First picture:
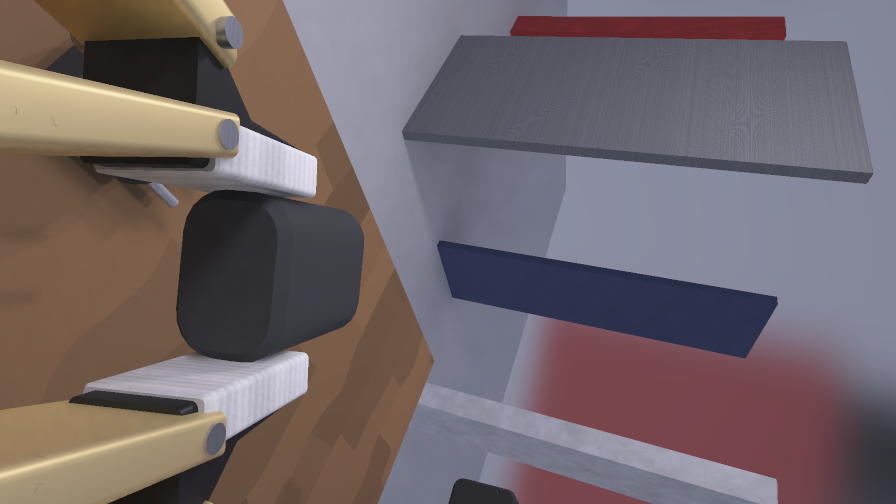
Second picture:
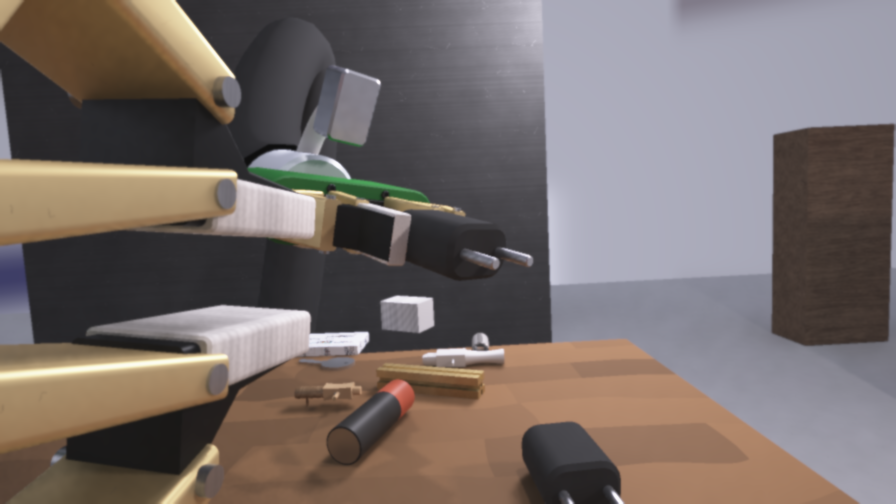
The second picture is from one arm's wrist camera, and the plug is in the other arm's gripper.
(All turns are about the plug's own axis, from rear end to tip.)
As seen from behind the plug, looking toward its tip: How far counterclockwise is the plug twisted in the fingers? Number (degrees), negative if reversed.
-3

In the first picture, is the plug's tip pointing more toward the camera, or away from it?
away

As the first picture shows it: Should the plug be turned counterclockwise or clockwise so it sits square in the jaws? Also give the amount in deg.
counterclockwise, 3°

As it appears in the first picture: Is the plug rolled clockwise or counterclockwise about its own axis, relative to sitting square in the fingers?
clockwise

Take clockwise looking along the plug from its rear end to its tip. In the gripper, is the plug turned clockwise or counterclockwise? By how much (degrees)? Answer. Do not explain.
clockwise, 3°
